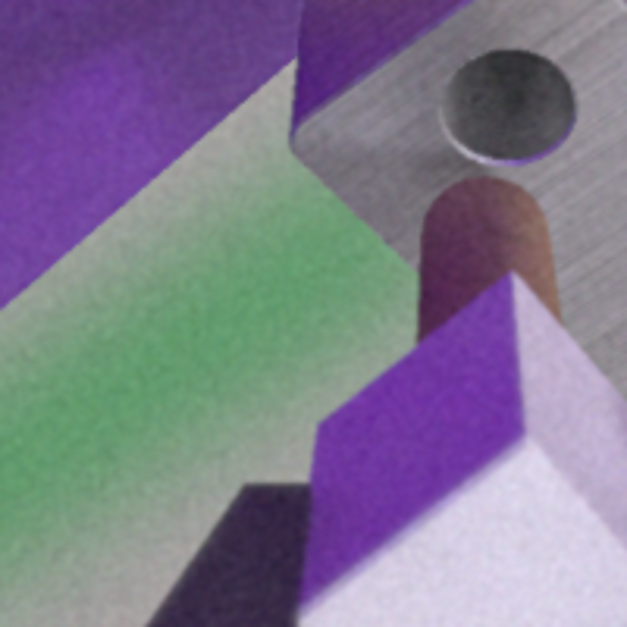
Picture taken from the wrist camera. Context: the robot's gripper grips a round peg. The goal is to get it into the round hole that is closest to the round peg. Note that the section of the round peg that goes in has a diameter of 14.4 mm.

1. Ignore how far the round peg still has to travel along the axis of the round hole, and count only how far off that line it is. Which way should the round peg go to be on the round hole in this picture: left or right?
right
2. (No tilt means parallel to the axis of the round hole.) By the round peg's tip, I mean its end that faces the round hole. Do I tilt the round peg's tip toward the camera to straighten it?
Yes.
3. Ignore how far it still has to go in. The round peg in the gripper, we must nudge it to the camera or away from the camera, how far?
To the camera, 10.5 mm.
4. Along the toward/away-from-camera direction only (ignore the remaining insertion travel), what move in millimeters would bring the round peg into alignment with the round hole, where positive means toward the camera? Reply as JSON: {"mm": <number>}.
{"mm": 10.5}
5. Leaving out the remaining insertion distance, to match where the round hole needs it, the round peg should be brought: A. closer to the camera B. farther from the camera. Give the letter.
A
